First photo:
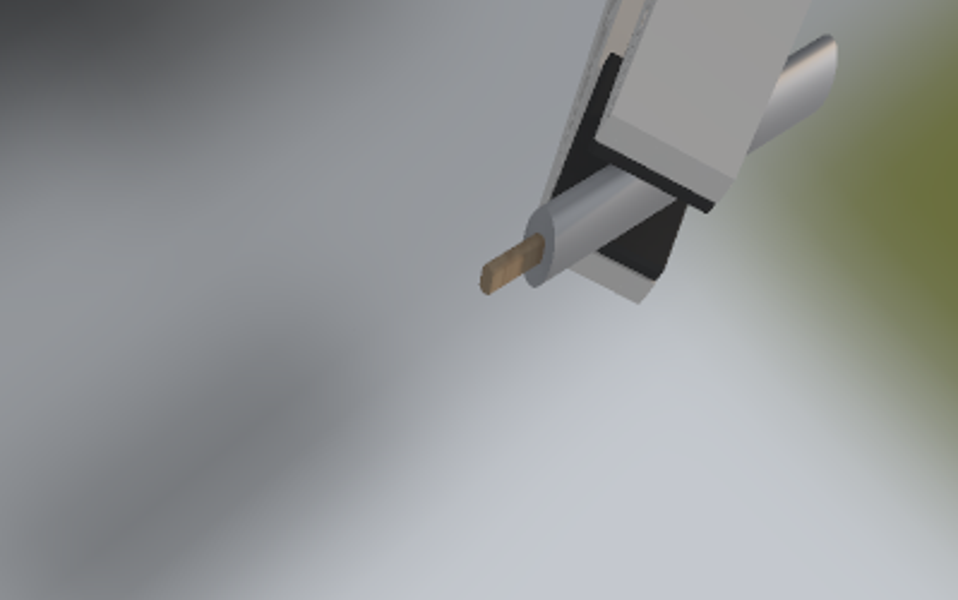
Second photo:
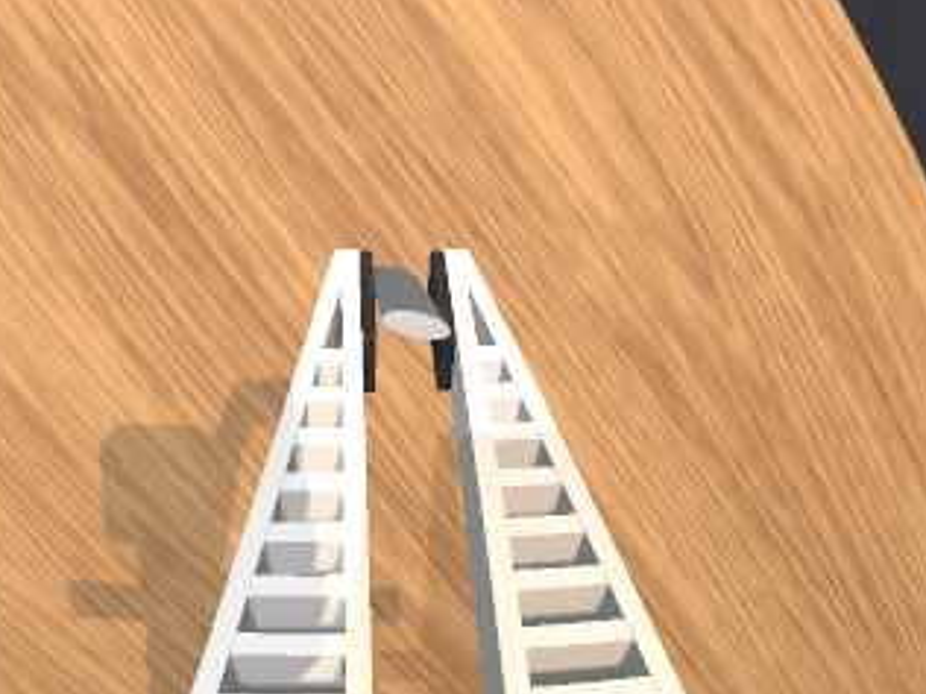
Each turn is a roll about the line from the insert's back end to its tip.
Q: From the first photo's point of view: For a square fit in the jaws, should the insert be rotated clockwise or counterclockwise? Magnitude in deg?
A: clockwise, 15°
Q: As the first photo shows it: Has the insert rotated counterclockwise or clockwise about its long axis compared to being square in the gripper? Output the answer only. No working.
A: counterclockwise
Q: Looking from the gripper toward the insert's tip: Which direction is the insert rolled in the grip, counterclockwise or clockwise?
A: clockwise
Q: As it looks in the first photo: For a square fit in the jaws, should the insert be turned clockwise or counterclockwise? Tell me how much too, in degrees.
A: clockwise, 15°
